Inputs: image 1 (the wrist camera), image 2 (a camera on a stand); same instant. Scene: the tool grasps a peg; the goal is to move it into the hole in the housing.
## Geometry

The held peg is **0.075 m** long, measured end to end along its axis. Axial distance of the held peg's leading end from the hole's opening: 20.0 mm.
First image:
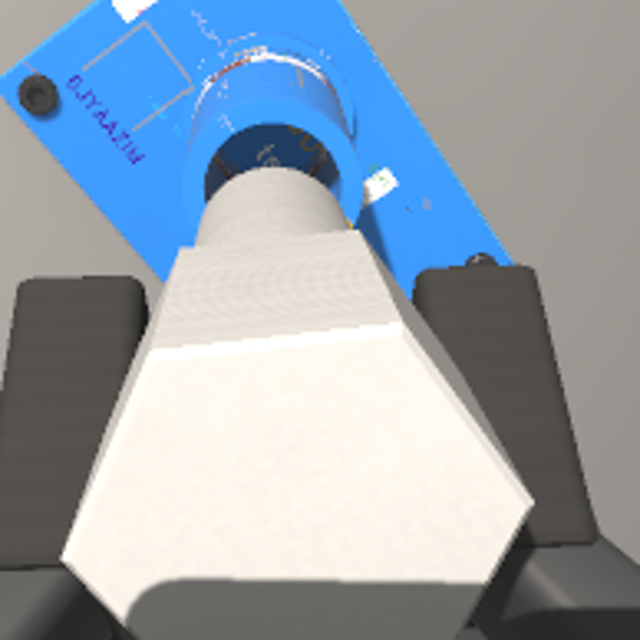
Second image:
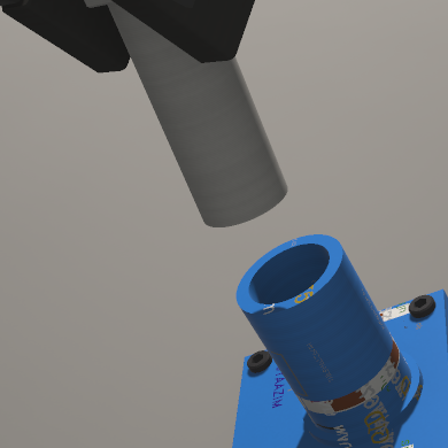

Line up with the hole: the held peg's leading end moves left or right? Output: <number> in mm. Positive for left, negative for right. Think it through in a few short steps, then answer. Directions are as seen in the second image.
Tip at (245, 203), hole at (288, 273)
Gap along the axis ≈ 20.0 mm
Pushed straight in, it lands at (287, 273)
Its miss has a component of 1.3 px left
Scale that way ≈ 4.57 px/mm
Offset = 1.3 / 4.57 = 0.3 mm
Answer: -0.3
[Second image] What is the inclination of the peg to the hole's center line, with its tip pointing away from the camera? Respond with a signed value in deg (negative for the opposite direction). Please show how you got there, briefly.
If it were straight, the peg would be seen about 63° from end-on
It's seen about 68° from end-on
Its rear end leans 68 - 63 = 5° farther from the camera, so its tip points closer to the camera
Answer: -5
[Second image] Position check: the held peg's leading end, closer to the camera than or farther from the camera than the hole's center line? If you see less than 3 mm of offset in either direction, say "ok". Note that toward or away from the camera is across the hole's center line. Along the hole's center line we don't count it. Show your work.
The second image: tip at (245, 203), hole at (288, 273)
The first image: tip at (274, 242), hole at (273, 190)
Let g be the gap along the axis, d the offset away from the second image's camera, and s the offset to the right in the second image
s ≈ -0.3 mm
In the second image it looks 17.3 mm out along the axis: 0.86 g + 0.51 d = 17.3
In the first image it looks -0.2 mm across the axis (right is positive): -0.81 d + 0.59 s = -0.2
Solving: g = 20.1 mm, d = 0.0 mm
Answer: ok
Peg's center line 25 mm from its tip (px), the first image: (278, 295)
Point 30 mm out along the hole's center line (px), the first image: (277, 272)
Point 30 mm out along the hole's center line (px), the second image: (224, 165)
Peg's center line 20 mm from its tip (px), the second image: (209, 118)
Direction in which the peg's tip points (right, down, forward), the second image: [0.37, 0.81, 0.45]
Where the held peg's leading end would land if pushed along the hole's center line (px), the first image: (271, 191)
